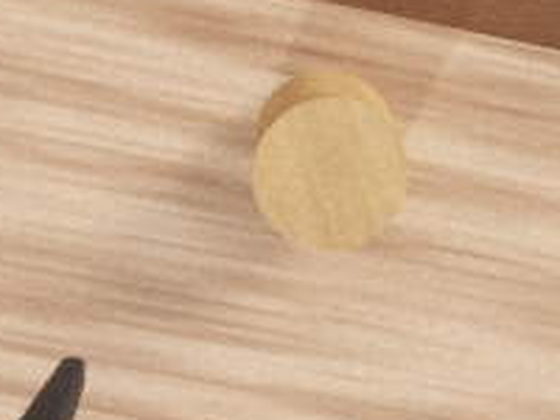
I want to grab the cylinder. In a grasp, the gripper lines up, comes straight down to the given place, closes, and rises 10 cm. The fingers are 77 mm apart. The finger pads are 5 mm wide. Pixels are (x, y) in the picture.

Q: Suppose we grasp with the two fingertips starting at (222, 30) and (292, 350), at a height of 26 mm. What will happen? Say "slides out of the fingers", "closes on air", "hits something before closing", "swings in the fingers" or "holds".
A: slides out of the fingers
